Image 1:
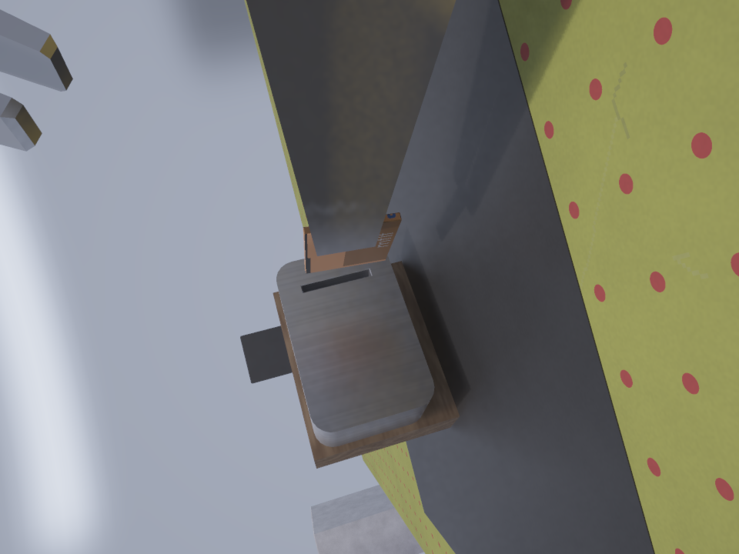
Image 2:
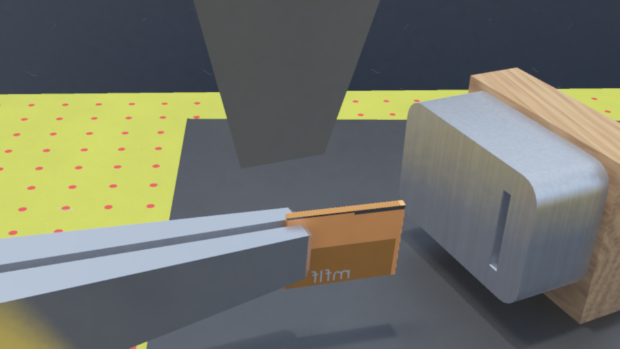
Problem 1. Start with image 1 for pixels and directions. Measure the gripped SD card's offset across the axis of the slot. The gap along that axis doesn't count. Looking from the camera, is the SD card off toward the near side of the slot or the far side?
Near side
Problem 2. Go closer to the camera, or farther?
Farther.
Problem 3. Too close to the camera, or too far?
Too close.
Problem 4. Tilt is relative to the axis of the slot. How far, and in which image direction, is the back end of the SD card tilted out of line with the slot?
3° to the right
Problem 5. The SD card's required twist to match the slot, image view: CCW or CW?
CCW
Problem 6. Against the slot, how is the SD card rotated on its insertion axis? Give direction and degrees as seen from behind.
Clockwise 4°
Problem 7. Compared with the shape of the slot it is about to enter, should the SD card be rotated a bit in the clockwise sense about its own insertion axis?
No
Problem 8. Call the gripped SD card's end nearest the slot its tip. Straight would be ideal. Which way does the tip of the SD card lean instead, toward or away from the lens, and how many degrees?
Away from the lens, 11°
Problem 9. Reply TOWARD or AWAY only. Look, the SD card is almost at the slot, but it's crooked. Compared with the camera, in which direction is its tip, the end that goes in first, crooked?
AWAY
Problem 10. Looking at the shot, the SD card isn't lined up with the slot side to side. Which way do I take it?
Left
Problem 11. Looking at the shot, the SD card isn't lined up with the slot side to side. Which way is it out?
Right
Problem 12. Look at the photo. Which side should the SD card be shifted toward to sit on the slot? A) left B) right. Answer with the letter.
A
